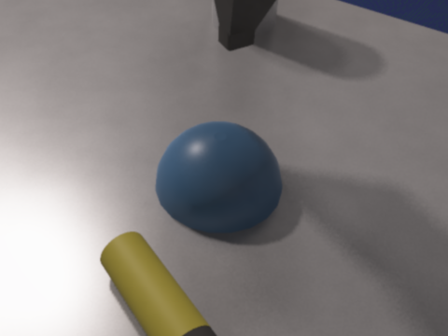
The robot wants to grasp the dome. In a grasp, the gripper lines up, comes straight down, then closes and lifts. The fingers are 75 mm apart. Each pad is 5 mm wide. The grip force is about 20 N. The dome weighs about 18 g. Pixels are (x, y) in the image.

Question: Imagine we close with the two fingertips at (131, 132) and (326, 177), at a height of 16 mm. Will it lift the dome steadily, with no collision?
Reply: No.
